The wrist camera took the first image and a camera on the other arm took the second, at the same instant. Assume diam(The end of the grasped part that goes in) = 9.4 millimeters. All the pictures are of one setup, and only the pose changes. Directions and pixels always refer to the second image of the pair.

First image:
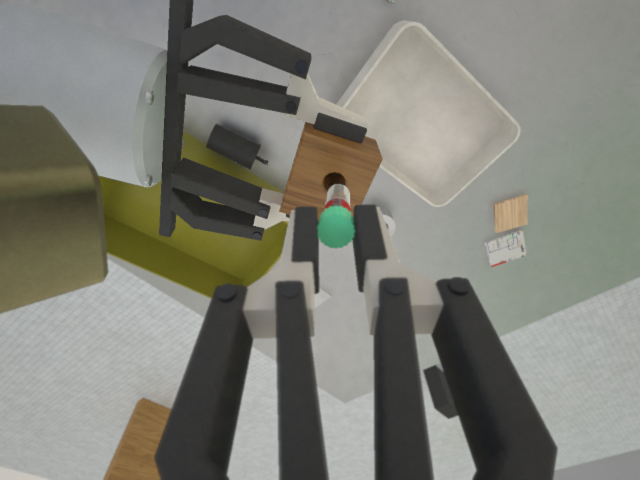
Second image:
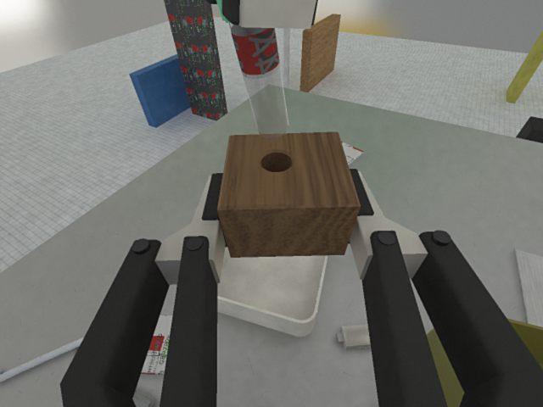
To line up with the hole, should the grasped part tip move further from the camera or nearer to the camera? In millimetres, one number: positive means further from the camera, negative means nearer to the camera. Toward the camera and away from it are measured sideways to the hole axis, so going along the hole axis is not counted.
-1.6
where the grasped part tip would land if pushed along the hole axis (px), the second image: (274, 157)
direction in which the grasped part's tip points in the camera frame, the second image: [0.17, 0.57, 0.80]

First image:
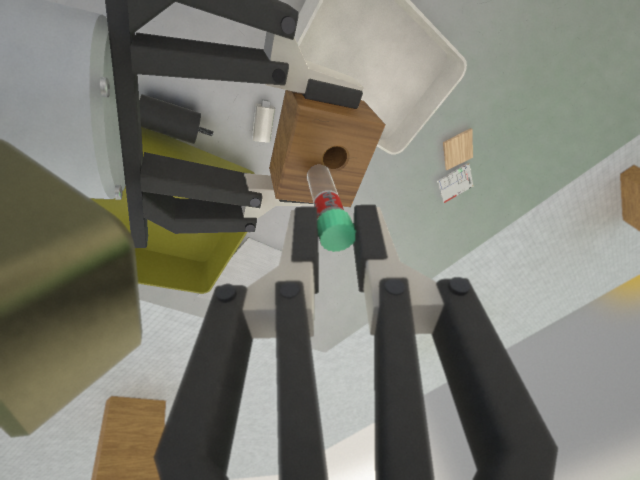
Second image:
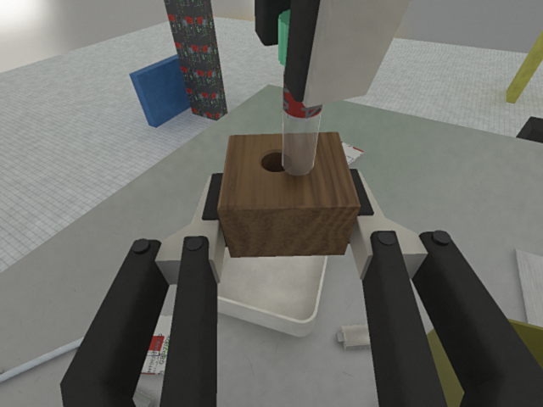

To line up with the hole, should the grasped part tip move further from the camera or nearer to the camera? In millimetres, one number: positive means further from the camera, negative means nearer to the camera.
6.0
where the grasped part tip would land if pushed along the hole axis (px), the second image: (297, 172)
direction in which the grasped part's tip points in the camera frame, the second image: [0.02, 0.62, 0.78]

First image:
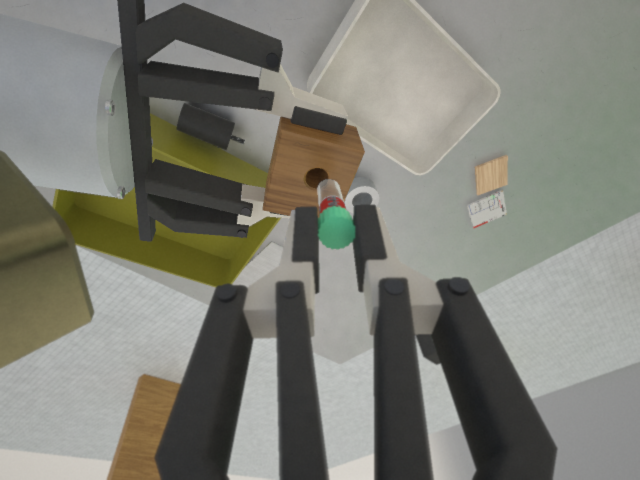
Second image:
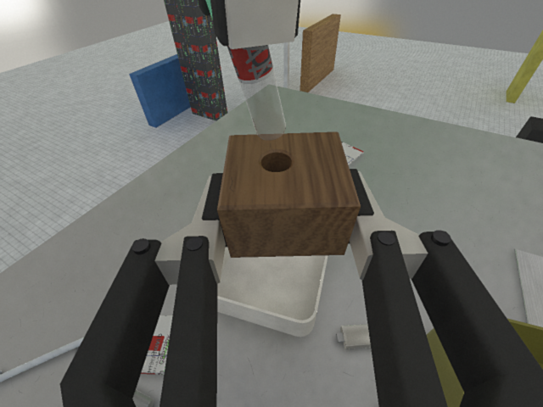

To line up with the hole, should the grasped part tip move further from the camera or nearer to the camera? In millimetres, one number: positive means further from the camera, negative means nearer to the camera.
-4.3
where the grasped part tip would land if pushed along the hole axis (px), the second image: (272, 152)
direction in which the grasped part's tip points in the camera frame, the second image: [0.22, 0.59, 0.78]

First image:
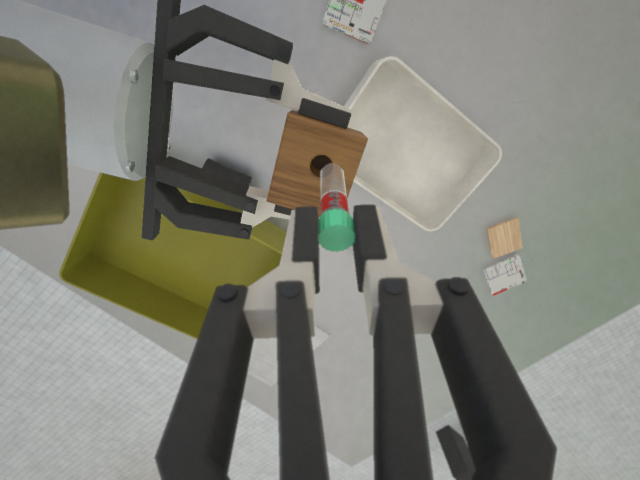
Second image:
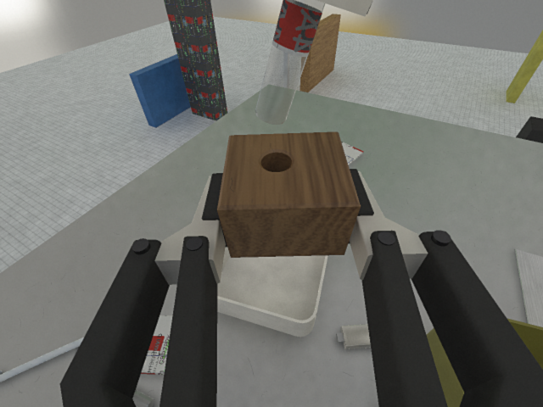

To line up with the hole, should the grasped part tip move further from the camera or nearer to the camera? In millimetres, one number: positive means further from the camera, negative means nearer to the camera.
-3.8
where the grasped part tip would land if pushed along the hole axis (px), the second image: (271, 152)
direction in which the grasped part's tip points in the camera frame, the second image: [-0.27, 0.71, 0.65]
